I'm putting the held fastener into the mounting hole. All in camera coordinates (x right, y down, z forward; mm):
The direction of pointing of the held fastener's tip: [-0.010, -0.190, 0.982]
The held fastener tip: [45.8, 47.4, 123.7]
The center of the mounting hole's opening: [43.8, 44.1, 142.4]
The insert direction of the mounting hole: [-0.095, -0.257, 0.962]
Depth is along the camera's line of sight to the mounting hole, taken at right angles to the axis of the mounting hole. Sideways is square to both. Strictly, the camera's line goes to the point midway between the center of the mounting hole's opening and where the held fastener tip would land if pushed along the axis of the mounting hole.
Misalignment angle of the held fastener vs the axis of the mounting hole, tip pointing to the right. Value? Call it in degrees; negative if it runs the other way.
1.7
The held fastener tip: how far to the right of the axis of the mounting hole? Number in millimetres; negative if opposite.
1.1
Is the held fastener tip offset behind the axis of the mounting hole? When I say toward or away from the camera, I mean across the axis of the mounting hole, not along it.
No
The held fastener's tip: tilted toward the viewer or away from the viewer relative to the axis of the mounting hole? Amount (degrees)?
Away, 6.0°
